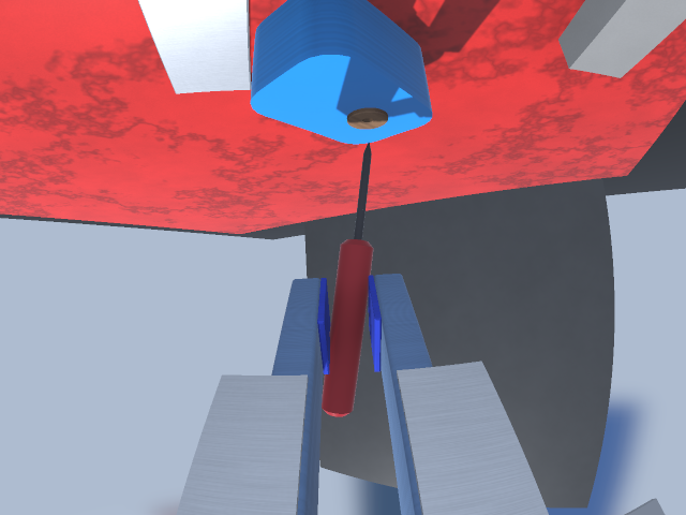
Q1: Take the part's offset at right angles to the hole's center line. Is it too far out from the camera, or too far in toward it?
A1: Too far in toward the camera, 2.2 mm.

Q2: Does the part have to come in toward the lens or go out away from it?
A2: out

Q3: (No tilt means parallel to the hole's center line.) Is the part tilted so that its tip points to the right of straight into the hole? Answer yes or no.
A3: yes
